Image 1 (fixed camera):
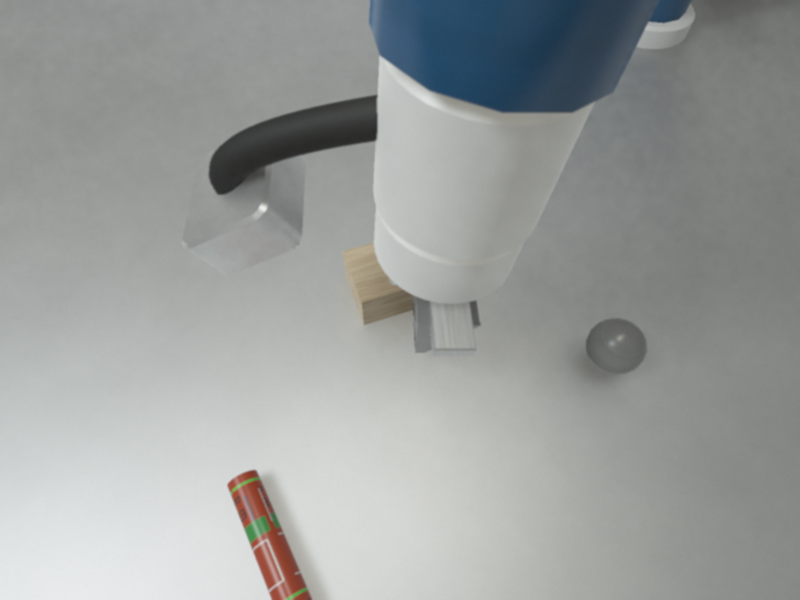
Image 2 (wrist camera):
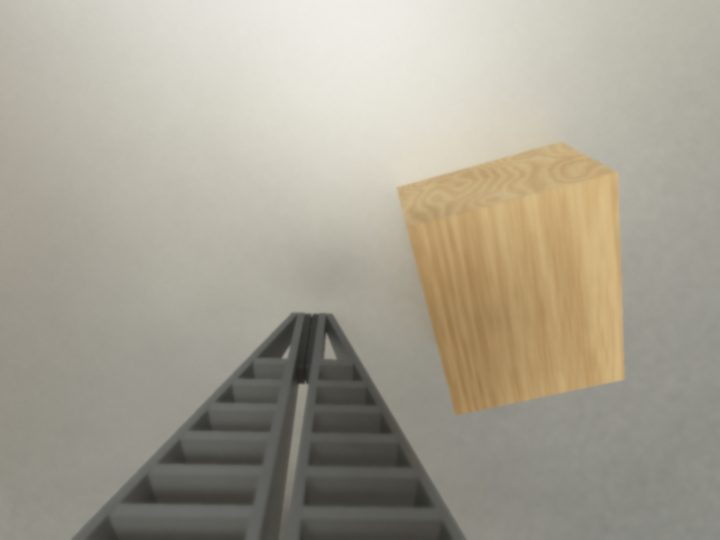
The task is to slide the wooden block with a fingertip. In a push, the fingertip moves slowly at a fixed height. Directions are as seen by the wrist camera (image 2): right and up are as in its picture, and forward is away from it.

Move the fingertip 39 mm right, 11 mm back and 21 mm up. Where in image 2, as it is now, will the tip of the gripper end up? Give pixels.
(470, 237)

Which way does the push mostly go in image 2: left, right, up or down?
right

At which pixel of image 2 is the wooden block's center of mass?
(507, 280)

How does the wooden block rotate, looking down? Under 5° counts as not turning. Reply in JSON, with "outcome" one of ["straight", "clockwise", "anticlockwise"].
{"outcome": "clockwise"}
